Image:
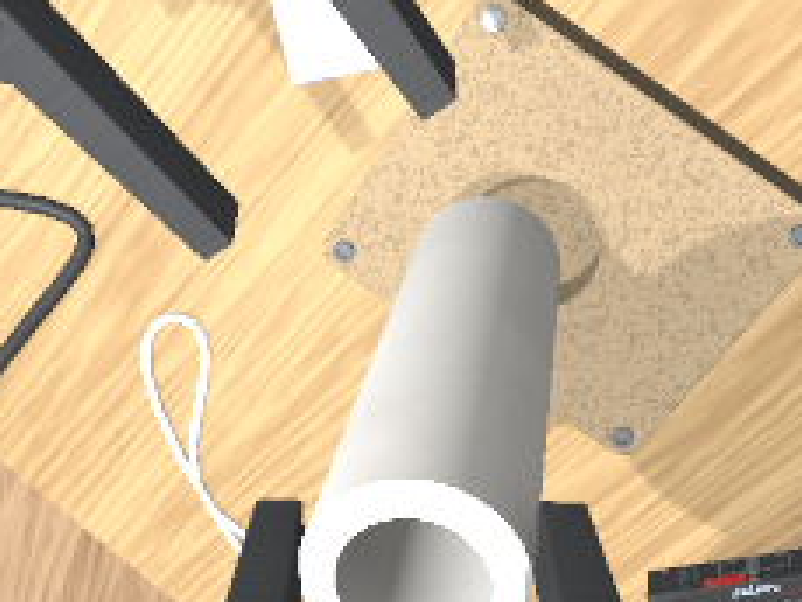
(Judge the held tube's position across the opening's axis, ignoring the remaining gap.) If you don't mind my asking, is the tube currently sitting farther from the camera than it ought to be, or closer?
closer
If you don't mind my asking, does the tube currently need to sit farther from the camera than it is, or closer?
farther
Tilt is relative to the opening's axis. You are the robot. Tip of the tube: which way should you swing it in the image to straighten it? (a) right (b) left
a
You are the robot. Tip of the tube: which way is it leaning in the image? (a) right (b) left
b
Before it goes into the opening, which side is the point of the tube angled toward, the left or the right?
It's angled toward the left.
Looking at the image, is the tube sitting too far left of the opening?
Yes
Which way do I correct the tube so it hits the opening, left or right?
right
